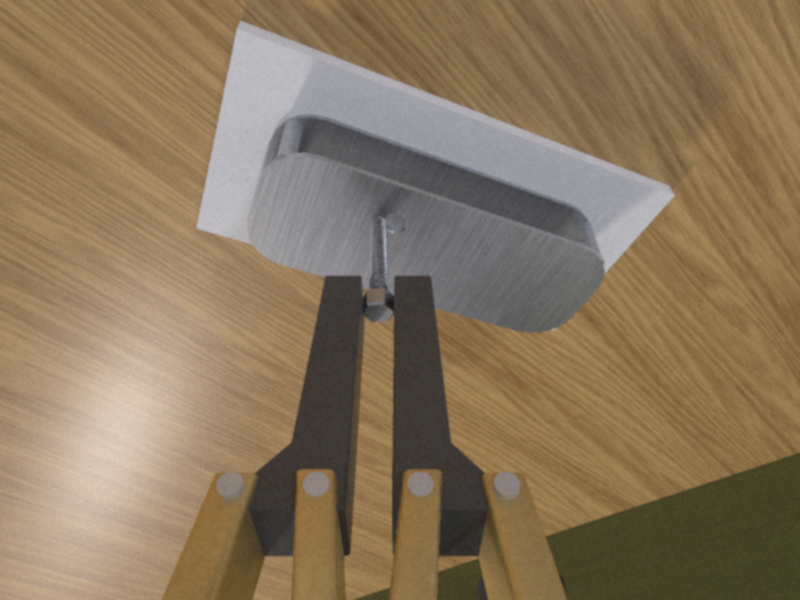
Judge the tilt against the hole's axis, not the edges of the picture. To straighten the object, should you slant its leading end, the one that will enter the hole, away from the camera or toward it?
away
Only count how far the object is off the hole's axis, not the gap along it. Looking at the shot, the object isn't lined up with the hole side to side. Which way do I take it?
Right
